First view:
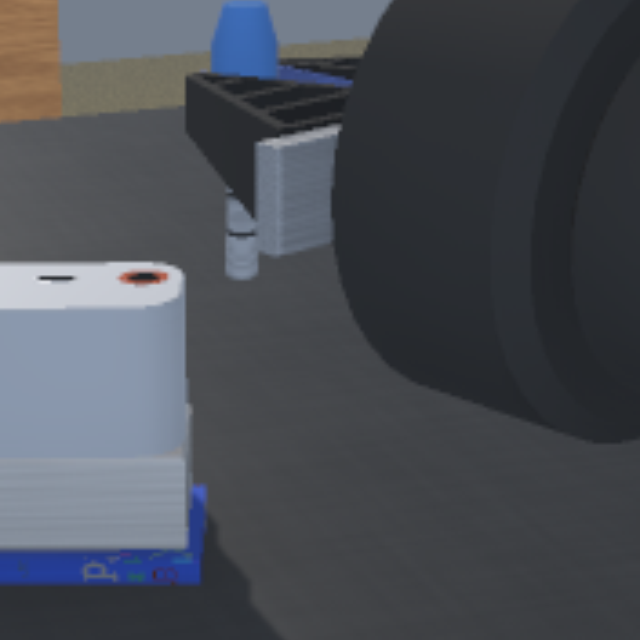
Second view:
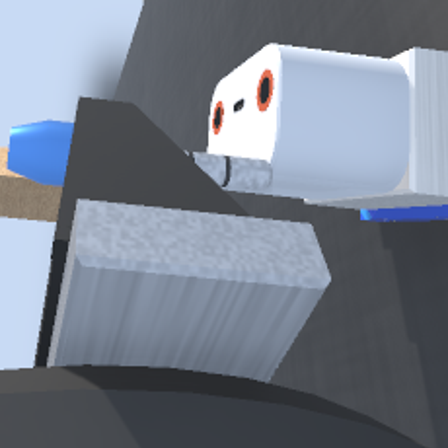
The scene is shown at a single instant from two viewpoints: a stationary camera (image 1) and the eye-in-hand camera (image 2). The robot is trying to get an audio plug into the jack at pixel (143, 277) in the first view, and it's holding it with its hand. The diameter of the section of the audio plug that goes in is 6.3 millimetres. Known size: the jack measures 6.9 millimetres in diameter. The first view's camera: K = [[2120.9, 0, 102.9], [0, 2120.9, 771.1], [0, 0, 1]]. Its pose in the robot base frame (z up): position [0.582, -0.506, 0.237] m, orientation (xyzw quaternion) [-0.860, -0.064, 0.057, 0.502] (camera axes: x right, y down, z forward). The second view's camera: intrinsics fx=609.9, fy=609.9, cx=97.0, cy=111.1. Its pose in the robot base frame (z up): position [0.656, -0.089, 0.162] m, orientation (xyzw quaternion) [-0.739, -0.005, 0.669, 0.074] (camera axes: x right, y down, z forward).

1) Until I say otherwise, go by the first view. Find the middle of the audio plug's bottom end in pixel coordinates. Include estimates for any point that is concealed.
(241, 277)
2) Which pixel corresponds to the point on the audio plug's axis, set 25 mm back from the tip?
(243, 152)
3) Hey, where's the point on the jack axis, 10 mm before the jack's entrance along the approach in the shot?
(142, 230)
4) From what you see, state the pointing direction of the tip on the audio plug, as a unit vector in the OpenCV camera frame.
[0.02, 0.87, 0.49]
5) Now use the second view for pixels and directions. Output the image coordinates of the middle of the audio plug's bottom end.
(268, 175)
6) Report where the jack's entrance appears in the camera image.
(264, 90)
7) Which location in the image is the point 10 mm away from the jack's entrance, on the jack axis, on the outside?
(225, 85)
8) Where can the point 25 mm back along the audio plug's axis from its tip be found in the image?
(148, 163)
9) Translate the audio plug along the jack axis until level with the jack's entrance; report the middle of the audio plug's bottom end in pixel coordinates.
(299, 179)
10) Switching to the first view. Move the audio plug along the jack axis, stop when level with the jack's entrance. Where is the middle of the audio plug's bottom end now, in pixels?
(241, 309)
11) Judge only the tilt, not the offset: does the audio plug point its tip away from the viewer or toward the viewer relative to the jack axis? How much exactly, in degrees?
0 deg
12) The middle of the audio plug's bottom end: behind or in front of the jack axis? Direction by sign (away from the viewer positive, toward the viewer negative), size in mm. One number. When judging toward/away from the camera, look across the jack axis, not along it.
-24.5
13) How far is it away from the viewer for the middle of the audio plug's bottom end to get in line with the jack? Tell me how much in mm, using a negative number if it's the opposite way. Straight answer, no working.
24.5
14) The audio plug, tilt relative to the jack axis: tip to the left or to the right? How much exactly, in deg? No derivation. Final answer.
left, 1 deg
